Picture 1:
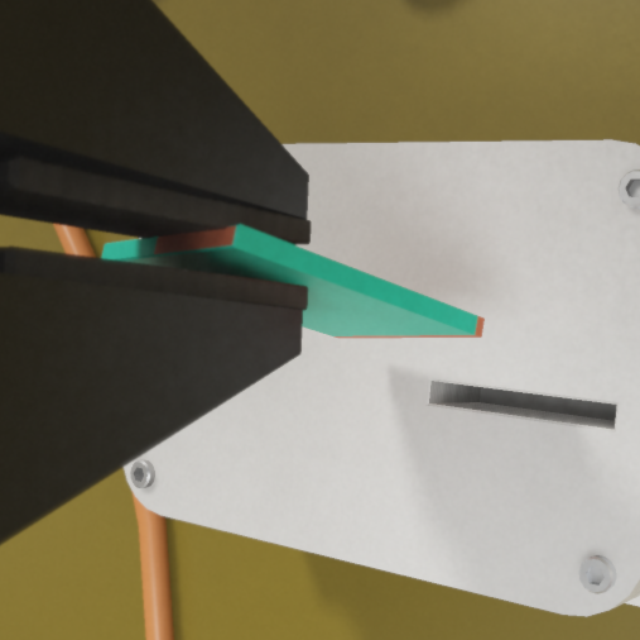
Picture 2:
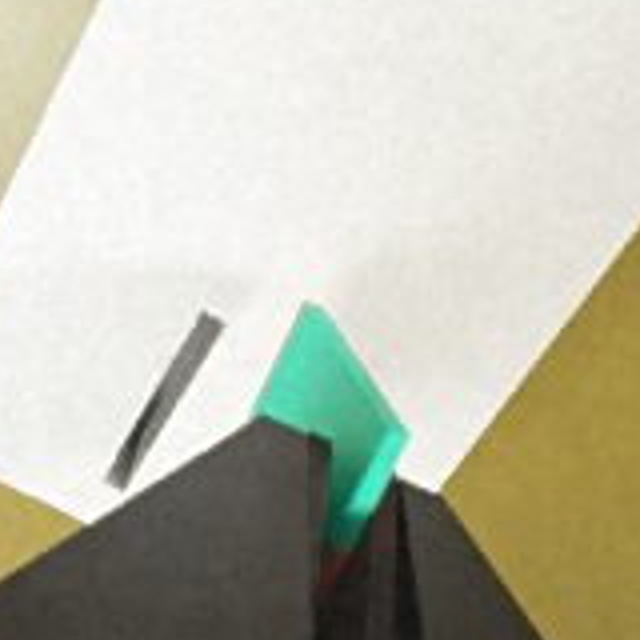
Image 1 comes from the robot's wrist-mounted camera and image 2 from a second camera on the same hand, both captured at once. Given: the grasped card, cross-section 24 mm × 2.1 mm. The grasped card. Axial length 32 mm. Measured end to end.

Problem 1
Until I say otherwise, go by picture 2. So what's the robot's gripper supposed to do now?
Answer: Tilt the grasped card's back end 14° left and 11° farther from the camera, pivoting on its leading end. Twist it 3° clockwise, as seen from its back end. Shift the grasped card 10 mm left and 8 mm farther from the camera. Then slide it straight in.
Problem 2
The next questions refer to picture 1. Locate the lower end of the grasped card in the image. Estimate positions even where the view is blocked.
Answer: (408, 329)
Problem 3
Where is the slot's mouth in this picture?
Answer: (517, 403)
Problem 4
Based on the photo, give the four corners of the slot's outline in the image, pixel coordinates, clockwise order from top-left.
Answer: (429, 380), (616, 404), (613, 429), (427, 403)
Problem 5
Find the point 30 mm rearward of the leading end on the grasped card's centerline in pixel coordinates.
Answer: (181, 251)
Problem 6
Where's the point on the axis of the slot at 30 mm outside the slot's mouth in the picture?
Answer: (365, 407)
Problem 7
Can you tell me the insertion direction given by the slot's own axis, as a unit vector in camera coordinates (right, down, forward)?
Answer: [0.51, 0.01, 0.86]
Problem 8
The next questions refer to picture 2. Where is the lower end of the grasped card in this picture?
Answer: (261, 408)
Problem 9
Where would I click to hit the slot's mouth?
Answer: (161, 406)
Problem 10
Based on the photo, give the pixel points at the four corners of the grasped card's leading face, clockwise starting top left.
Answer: (303, 297), (322, 305), (221, 513), (202, 507)
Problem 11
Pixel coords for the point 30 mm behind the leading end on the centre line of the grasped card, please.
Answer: (328, 549)
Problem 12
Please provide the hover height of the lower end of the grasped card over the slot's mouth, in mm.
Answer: 9 mm
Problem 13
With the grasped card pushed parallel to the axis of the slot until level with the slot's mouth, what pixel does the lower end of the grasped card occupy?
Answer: (269, 366)
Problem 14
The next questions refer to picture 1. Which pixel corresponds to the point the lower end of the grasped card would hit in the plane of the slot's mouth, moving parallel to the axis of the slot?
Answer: (448, 333)
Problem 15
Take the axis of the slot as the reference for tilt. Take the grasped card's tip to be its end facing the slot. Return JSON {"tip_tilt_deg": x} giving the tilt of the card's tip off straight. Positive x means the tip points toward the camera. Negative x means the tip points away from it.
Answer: {"tip_tilt_deg": 13}
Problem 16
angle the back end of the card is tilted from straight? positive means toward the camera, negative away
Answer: -13°
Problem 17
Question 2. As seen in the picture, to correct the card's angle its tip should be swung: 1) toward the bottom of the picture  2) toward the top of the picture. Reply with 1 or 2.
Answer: 2
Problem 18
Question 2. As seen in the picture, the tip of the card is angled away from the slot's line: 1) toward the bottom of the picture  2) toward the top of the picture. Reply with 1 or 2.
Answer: 1
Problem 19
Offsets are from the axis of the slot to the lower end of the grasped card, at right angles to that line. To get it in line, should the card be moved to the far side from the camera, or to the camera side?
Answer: To the camera side, 10 mm.
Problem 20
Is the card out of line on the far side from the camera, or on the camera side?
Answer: On the far side from the camera, 10 mm.
